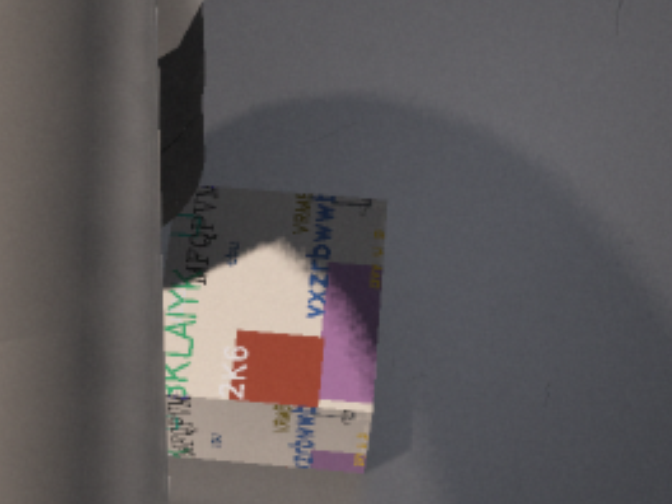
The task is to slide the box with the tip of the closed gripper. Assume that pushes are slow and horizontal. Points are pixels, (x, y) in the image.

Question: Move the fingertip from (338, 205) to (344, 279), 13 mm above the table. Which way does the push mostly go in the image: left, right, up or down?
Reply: down

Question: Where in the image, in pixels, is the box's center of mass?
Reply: (270, 327)

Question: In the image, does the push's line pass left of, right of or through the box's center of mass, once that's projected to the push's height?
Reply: Right of it

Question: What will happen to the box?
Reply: It slides, and turns clockwise by about 15° (seen from above).
